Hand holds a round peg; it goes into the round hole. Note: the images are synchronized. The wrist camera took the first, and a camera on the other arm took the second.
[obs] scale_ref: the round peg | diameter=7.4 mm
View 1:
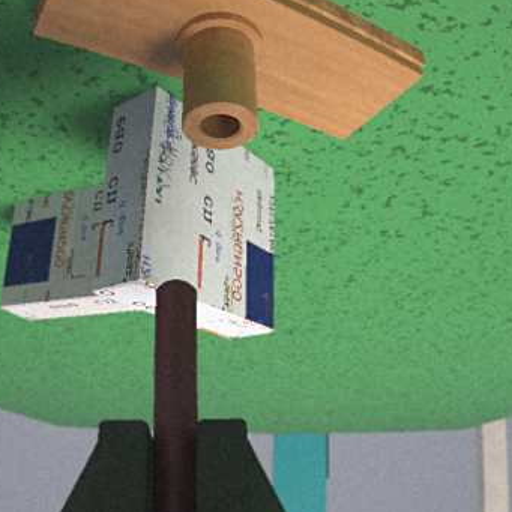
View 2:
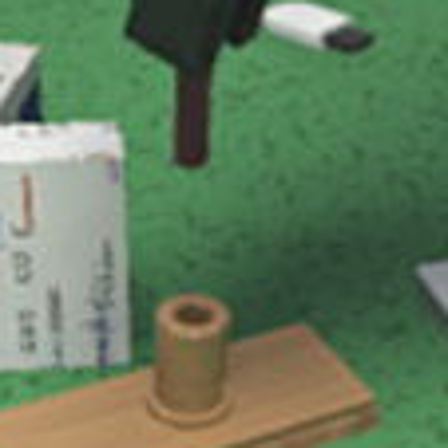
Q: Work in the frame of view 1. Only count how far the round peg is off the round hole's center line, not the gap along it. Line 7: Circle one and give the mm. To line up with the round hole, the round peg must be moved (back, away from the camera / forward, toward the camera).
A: Forward, toward the camera, 7.5 mm
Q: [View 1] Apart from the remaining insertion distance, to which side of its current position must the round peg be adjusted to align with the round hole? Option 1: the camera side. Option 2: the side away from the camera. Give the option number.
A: 1
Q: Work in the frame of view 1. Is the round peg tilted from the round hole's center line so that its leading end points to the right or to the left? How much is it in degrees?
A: 0°
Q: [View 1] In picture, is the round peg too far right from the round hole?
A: No
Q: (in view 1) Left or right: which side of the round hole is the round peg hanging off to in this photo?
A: left
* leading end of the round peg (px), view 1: (176, 285)
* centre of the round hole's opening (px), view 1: (220, 128)
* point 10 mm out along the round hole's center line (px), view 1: (220, 171)
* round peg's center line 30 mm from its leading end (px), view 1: (175, 454)
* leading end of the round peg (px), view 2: (190, 163)
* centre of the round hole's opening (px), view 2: (193, 314)
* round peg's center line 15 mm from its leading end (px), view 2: (193, 97)
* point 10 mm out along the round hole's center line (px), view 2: (194, 274)
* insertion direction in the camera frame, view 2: [-0.07, 0.78, 0.62]
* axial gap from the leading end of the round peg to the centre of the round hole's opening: 29.2 mm
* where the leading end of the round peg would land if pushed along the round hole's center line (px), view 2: (185, 283)
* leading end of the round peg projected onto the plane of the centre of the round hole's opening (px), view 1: (179, 151)
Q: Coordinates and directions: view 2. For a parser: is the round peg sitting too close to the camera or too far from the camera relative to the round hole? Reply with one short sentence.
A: It is too far from the camera.
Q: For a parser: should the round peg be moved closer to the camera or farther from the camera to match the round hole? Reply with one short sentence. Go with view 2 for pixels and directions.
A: It should be moved closer to the camera.
